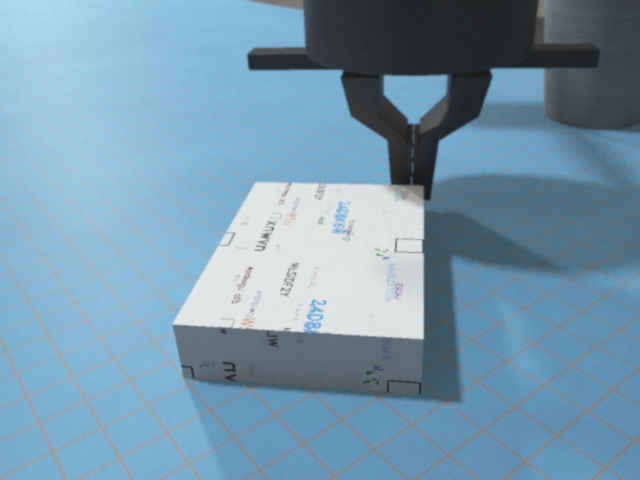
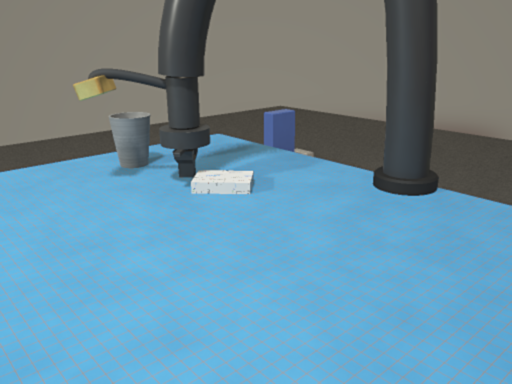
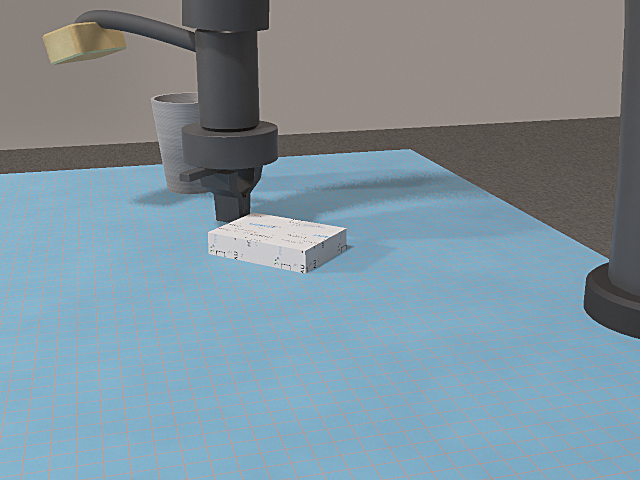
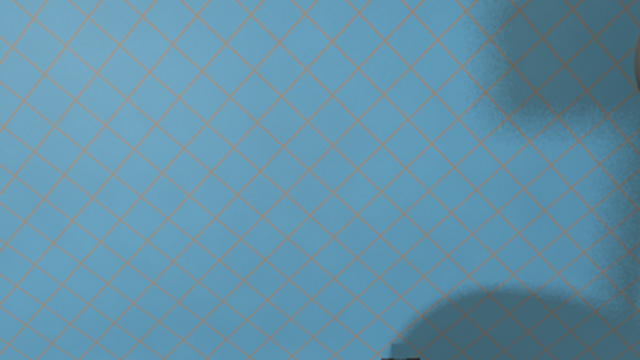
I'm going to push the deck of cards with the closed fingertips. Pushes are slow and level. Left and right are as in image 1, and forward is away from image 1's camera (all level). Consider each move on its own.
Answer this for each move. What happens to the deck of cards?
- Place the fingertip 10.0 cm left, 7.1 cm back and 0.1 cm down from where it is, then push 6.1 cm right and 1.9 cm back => It slides, and turns counterclockwise by about 35° (seen from above).
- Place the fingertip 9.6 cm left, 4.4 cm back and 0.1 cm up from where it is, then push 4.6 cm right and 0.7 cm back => It slides along with almost no turn.
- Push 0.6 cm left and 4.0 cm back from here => It slides, and turns clockwise by about 20° (seen from above).
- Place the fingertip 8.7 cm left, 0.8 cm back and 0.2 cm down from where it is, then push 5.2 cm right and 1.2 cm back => It slides, and turns clockwise by about 25° (seen from above).
